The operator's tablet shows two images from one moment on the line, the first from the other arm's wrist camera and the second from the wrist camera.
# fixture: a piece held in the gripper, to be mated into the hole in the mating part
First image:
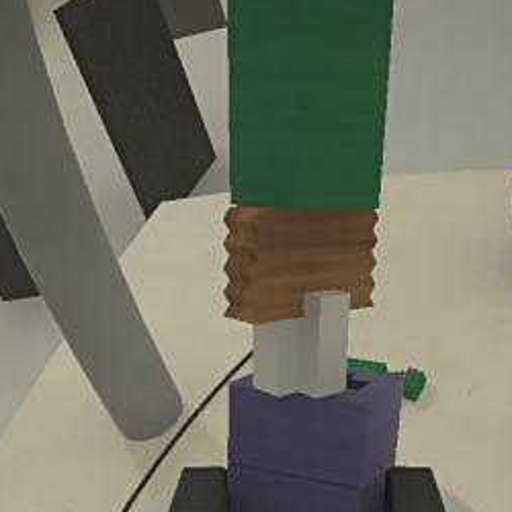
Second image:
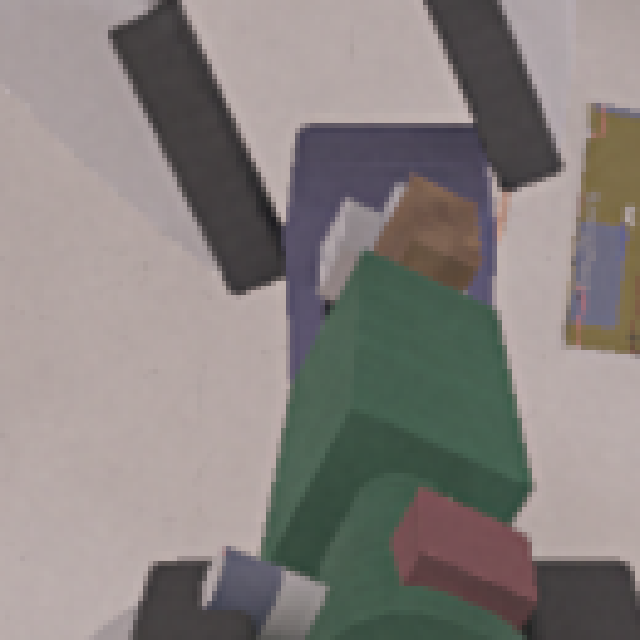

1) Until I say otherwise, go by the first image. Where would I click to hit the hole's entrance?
x=320, y=379
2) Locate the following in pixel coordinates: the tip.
x=300, y=384
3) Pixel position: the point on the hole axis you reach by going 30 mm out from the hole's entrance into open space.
x=332, y=170
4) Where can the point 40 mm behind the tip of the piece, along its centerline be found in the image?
x=308, y=82
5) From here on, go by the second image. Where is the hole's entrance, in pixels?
x=390, y=308
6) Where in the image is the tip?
x=393, y=246
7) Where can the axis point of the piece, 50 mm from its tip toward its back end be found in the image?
x=391, y=506
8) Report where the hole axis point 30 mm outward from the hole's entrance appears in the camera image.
x=390, y=477
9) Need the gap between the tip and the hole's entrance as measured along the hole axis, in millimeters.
1 mm
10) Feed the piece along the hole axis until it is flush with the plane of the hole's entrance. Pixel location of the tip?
x=393, y=243
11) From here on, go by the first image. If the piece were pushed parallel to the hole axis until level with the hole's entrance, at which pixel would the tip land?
x=300, y=388
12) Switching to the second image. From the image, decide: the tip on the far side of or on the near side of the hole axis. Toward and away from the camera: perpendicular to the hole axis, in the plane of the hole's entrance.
Near side
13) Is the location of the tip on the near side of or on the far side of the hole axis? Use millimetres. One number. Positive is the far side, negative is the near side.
-7
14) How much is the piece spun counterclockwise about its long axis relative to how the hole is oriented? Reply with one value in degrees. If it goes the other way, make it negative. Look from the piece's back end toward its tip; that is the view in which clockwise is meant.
-26.4
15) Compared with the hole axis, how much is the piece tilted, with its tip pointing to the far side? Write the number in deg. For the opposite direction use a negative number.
4.7
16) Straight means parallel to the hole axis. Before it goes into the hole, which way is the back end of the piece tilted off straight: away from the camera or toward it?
The back end is tilted 4.7° toward the camera.
